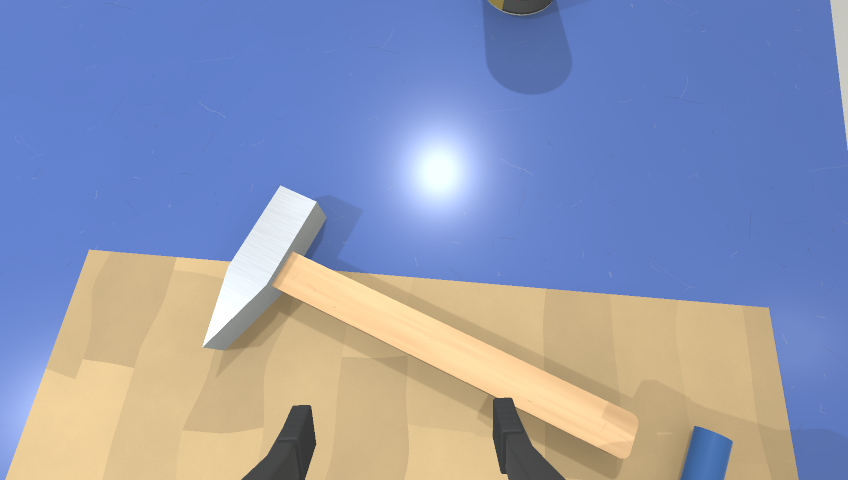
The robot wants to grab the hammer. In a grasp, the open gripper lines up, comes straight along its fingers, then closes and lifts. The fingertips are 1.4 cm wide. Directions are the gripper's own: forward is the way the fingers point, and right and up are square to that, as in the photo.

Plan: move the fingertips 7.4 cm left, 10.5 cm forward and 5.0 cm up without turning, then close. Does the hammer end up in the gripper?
Yes.
